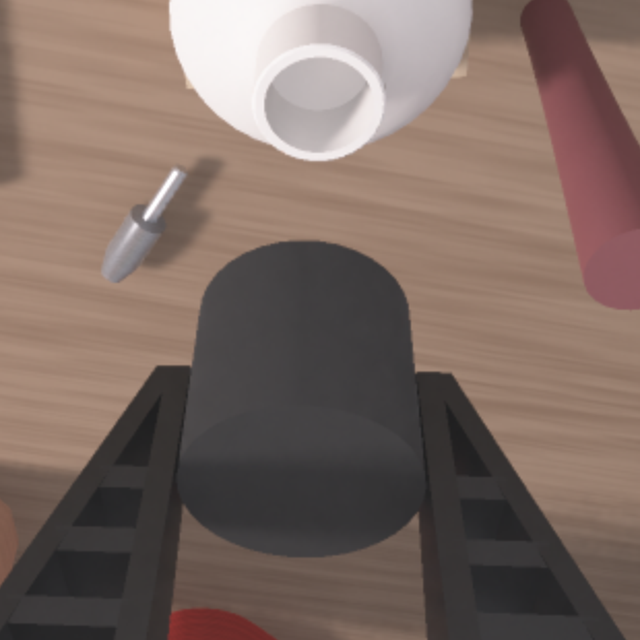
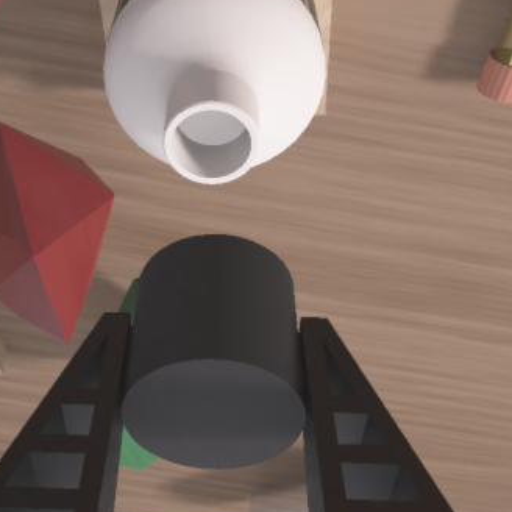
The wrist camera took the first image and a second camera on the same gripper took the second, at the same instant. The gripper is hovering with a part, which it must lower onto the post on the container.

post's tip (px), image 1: [318, 106]
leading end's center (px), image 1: [304, 320]
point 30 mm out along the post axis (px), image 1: [317, 239]
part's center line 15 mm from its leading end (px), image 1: [301, 423]
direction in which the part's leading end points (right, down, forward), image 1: [0.05, -0.67, 0.74]
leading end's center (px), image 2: [215, 291]
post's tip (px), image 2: [211, 145]
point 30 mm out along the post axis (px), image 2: [207, 247]
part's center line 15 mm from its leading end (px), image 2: [213, 370]
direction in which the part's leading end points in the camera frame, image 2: [0.05, -0.67, 0.74]
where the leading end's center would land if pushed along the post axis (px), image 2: [218, 137]
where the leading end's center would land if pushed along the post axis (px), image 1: [308, 117]

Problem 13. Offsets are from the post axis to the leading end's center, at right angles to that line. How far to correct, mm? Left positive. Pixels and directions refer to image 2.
1.4 mm

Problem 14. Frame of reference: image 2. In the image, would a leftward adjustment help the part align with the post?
Yes

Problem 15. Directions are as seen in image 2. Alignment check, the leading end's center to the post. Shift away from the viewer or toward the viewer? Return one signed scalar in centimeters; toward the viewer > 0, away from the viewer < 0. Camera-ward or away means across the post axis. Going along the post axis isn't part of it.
-0.18

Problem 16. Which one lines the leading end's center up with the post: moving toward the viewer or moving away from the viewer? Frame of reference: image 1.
toward
